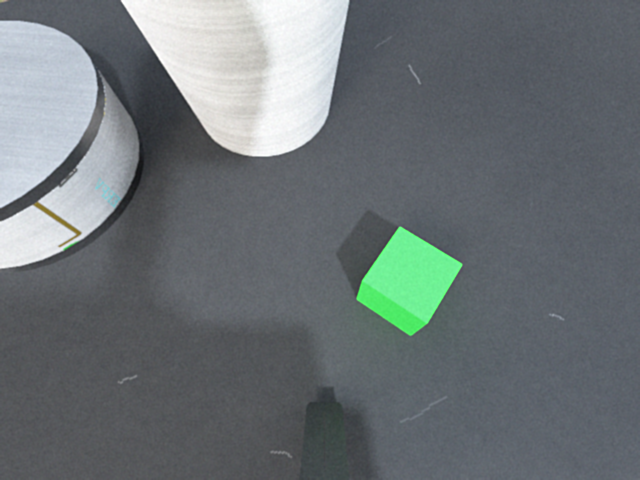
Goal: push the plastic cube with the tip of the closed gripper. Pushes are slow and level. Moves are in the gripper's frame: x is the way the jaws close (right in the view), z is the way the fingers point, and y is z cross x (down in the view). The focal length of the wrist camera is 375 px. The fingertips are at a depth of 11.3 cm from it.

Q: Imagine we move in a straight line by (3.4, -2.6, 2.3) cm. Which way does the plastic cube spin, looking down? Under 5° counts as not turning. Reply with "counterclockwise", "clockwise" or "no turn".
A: counterclockwise

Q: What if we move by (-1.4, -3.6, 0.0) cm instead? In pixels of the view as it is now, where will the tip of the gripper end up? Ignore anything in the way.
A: (273, 298)
